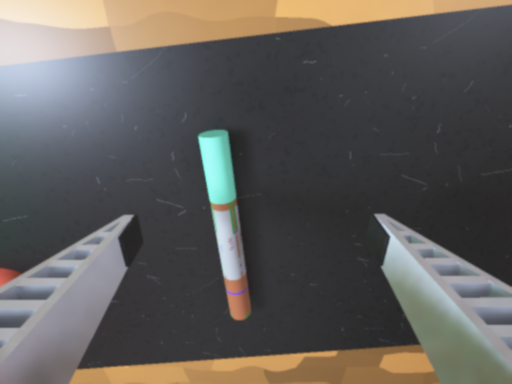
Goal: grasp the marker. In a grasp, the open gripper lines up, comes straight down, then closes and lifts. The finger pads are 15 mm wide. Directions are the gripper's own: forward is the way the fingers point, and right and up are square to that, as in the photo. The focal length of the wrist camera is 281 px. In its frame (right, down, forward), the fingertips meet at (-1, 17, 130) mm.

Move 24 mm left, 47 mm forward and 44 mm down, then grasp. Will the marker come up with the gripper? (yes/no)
yes

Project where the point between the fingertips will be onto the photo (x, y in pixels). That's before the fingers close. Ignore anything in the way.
(219, 242)

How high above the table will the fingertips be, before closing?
5 mm
